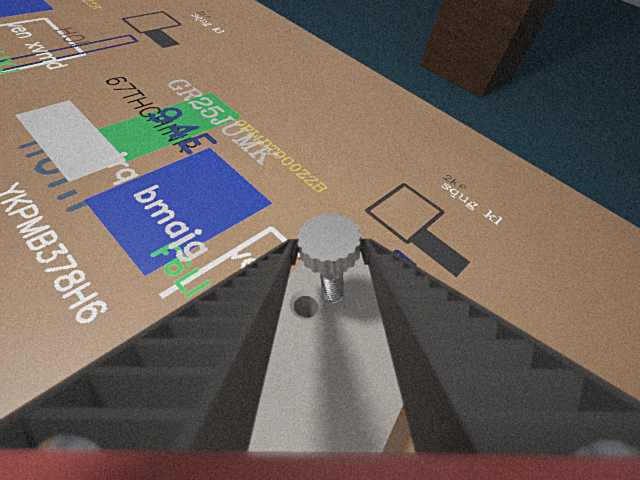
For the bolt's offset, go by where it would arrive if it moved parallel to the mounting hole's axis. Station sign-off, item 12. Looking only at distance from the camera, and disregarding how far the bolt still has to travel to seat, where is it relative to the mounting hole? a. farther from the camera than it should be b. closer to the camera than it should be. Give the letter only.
a
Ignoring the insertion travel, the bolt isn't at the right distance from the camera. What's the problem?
It's too far from the camera.
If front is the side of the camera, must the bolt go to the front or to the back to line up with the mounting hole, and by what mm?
To the front, 7.6 mm.
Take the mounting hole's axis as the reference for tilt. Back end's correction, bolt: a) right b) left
a
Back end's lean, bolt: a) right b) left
b
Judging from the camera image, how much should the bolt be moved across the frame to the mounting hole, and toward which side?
10.1 mm toward the left
